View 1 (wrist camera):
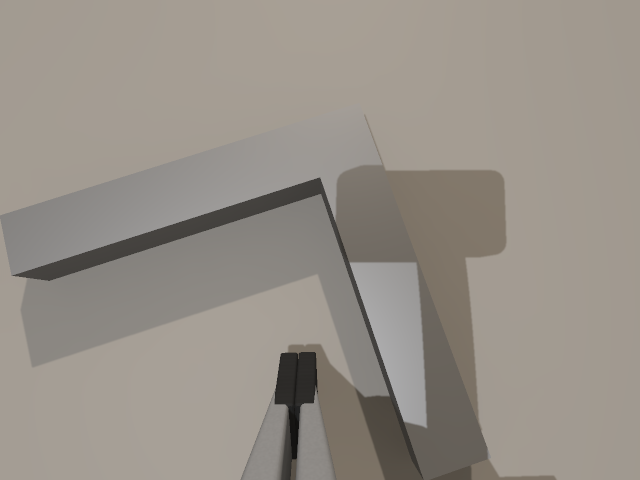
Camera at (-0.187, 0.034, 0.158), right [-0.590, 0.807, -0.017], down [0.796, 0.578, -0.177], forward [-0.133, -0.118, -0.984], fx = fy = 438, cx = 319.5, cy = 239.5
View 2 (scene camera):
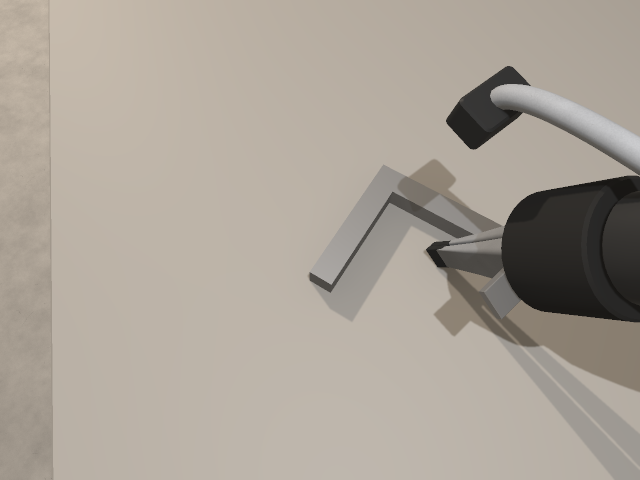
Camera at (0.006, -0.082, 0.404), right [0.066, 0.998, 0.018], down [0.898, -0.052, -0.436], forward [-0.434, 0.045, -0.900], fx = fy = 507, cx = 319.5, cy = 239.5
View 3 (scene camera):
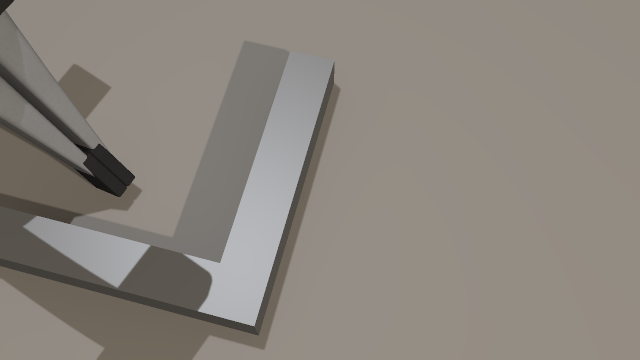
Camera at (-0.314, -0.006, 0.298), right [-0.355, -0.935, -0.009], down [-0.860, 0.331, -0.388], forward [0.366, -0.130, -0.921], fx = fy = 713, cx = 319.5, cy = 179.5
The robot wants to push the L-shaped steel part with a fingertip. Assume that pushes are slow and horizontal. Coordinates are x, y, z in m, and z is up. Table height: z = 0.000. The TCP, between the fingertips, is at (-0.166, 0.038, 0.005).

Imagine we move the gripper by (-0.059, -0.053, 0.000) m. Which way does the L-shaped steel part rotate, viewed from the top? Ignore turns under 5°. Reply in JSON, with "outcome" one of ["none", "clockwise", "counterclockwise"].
{"outcome": "none"}

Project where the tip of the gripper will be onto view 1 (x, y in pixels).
(278, 154)
